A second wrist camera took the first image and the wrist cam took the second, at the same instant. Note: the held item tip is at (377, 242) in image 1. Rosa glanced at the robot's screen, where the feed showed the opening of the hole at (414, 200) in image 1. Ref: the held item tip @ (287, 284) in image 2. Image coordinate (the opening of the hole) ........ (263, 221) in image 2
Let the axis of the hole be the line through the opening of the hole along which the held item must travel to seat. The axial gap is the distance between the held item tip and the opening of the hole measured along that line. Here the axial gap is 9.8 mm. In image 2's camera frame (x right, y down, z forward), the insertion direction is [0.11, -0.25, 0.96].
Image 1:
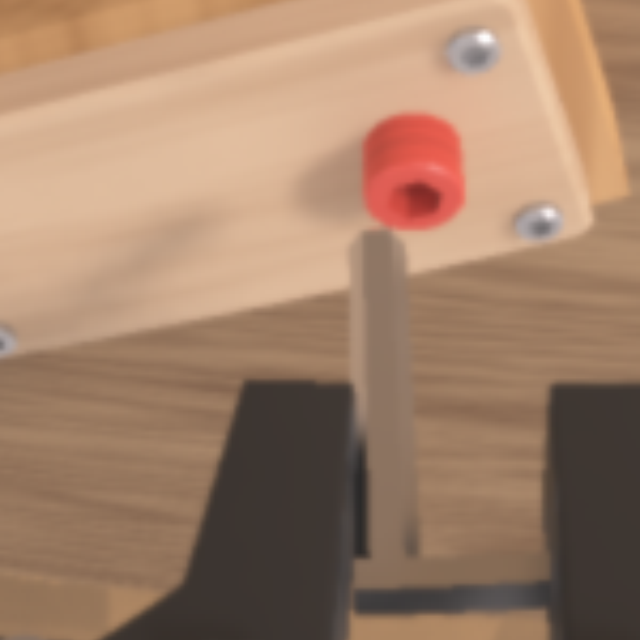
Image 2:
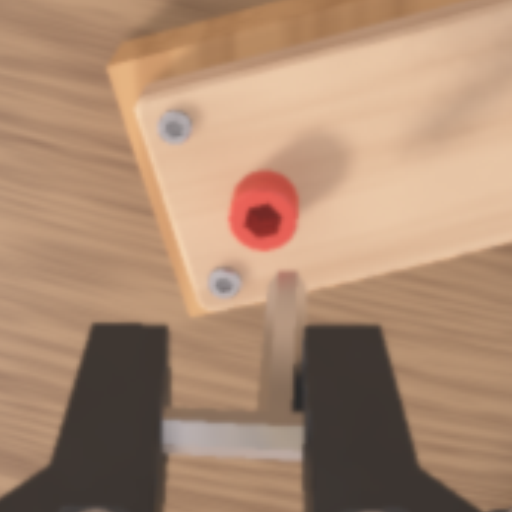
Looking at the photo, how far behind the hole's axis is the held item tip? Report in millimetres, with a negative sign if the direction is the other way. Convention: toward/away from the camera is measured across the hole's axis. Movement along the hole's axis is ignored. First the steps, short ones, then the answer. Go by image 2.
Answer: Image 2: leading end at (287, 284), hole at (263, 221)
Image 1: leading end at (377, 242), hole at (414, 200)
Let g be the gap along the axis, d the offset away from image 2's camera, and s the offset to the right in image 2
s ≈ 4.1 mm
In image 2 it looks 8.5 mm out along the axis: 0.42 g + 0.91 d - 0.03 s = 8.5
In image 1 it looks 3.8 mm out along the axis: 0.75 g - 0.67 d - 0.05 s = 3.8
Solving: g = 9.8 mm, d = 5.0 mm
=> +5.0
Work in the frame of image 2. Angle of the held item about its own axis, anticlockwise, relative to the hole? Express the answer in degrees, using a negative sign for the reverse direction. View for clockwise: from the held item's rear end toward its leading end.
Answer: -16
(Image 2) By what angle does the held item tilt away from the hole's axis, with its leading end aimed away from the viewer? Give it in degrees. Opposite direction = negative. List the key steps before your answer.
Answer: Leading end at (287, 284)
30 mm back along its center line: (280, 404)
If it were straight, that would be at (280, 404)
The difference has a component of 0.0 px away from the viewer
At about 7.05 px/mm, that's 0.0 / 7.05 = 0.0 mm
Its rear end leans asin(0.0 / 30) = 0° that way
=> 0
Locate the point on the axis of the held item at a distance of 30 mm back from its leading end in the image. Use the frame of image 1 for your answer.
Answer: (386, 520)
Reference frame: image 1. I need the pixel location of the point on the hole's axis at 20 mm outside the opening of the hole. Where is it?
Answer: (423, 361)
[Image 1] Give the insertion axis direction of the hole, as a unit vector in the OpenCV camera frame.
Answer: [-0.03, -0.63, 0.78]
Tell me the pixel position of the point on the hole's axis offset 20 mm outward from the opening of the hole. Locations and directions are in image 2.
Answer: (256, 285)
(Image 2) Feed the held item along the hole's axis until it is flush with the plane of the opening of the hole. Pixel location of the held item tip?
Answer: (288, 253)
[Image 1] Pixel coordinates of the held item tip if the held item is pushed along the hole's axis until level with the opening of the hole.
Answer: (374, 166)
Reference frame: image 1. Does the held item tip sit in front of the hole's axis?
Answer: Yes
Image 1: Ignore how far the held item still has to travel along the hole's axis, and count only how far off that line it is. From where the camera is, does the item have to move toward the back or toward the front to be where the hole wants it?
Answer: back
